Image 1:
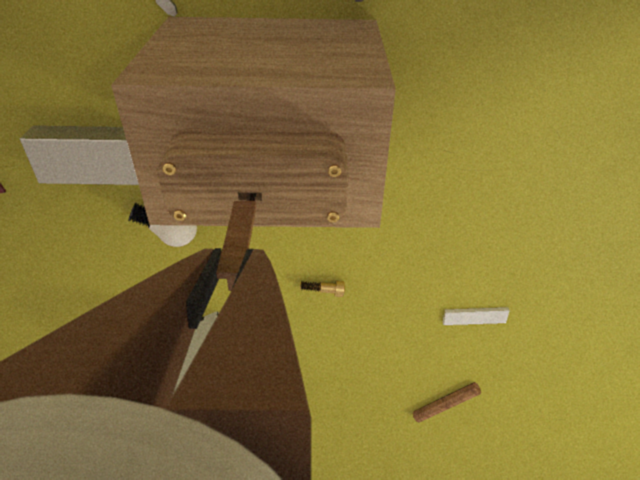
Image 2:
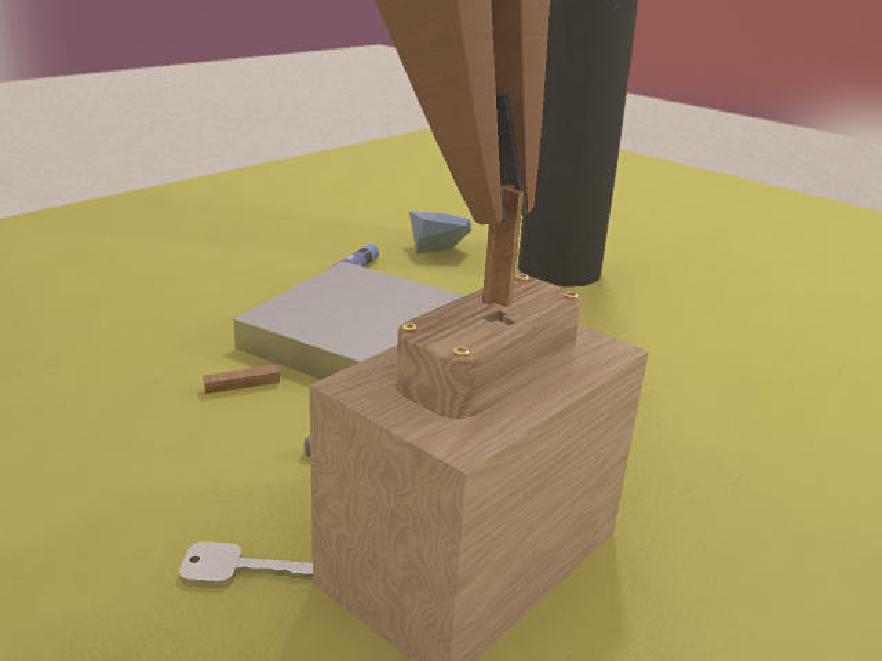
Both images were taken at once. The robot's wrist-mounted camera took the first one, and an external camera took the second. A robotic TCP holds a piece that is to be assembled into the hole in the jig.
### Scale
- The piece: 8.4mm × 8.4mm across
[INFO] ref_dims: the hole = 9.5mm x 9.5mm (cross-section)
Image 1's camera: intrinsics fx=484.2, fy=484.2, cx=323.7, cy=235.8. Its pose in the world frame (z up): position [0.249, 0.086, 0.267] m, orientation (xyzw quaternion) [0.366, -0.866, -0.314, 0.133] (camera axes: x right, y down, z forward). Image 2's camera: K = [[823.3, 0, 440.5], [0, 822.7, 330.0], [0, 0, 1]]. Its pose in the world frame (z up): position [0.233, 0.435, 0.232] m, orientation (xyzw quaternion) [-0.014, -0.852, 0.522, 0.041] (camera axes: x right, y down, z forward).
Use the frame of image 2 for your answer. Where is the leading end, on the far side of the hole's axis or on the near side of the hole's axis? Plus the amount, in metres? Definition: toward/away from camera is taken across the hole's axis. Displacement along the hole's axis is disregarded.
0.000 m

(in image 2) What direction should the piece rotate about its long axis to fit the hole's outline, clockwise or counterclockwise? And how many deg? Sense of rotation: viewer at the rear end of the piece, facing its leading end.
0 degrees
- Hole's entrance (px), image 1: (250, 202)
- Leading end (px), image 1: (245, 209)
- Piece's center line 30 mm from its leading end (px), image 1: (235, 262)
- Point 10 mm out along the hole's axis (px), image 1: (247, 217)
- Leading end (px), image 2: (499, 302)
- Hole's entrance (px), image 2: (501, 318)
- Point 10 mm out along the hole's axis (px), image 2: (504, 292)
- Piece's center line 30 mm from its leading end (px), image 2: (507, 217)
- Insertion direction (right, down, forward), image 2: [-0.06, 0.89, 0.45]
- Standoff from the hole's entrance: 0.006 m
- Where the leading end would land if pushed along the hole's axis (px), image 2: (497, 319)
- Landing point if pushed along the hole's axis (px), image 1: (247, 200)

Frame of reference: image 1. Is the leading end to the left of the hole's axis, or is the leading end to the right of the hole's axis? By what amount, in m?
Left, 0.001 m
